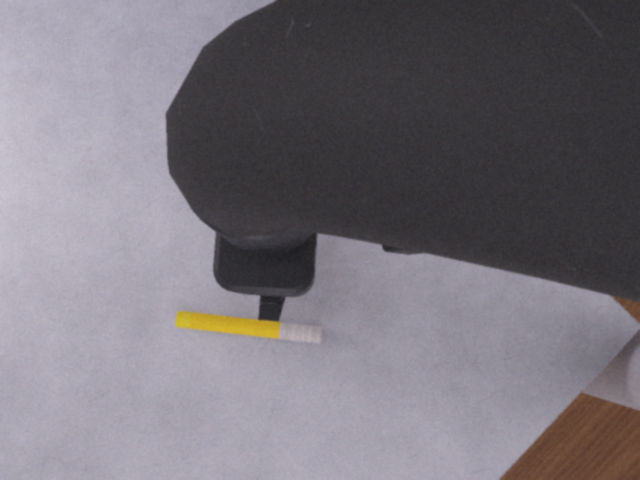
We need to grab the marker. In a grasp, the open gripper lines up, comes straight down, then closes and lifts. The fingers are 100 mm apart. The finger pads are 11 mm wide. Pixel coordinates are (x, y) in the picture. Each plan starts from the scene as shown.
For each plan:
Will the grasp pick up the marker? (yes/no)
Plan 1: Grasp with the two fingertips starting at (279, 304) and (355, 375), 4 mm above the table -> no
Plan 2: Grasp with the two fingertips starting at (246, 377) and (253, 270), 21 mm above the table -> no
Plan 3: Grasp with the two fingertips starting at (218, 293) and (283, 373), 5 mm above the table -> yes
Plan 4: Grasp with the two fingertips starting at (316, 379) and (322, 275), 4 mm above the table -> yes
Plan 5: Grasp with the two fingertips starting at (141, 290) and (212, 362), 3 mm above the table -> no
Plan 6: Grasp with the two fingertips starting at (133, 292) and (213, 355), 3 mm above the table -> no
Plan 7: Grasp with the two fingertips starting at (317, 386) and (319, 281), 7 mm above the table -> yes
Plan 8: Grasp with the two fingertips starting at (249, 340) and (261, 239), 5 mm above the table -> yes
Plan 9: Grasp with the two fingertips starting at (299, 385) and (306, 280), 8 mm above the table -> yes
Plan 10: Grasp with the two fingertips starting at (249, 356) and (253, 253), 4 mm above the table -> yes
